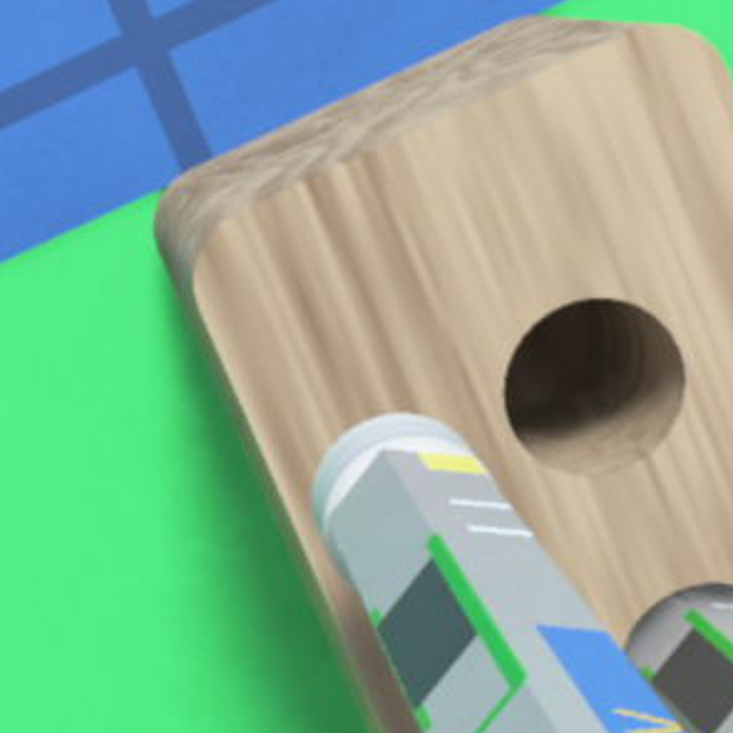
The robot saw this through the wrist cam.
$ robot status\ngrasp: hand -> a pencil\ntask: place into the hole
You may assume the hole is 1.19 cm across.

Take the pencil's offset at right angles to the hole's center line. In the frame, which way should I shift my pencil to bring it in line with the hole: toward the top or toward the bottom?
top
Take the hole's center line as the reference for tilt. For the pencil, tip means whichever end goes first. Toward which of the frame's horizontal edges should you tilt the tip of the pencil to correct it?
Toward the bottom edge
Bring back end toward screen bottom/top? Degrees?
Toward screen top, 2°
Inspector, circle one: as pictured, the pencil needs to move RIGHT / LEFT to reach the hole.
Right
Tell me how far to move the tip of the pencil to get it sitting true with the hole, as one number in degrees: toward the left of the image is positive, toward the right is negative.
2°
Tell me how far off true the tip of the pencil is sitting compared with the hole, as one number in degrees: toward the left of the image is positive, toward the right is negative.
-2°
